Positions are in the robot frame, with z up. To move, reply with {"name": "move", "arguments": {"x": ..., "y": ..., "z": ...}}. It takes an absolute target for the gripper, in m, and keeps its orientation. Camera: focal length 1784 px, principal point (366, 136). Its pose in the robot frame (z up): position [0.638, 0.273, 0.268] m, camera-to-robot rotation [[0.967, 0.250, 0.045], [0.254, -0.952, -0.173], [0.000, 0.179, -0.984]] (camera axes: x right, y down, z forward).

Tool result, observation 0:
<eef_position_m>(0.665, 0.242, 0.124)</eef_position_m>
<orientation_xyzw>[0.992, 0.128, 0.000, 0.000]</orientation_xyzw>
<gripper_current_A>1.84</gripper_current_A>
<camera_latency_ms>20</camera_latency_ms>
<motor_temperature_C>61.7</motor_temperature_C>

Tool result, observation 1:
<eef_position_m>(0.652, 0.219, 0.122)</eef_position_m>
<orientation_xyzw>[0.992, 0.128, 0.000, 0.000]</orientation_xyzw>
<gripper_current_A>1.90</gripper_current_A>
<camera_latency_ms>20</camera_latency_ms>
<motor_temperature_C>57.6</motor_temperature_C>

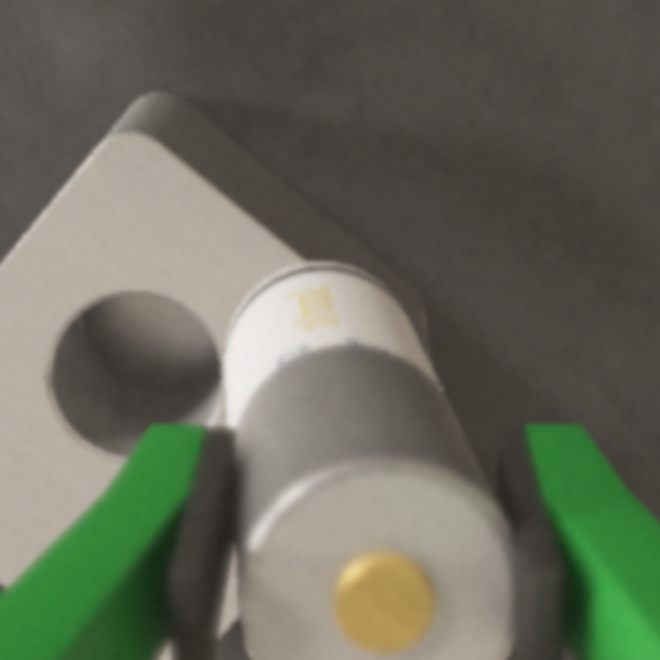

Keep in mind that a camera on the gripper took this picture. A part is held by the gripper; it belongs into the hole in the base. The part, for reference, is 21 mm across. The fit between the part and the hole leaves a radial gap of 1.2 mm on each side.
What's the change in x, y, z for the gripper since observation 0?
(-0.013, -0.023, -0.002)

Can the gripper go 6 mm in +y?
{"name": "move", "arguments": {"x": 0.652, "y": 0.225, "z": 0.122}}
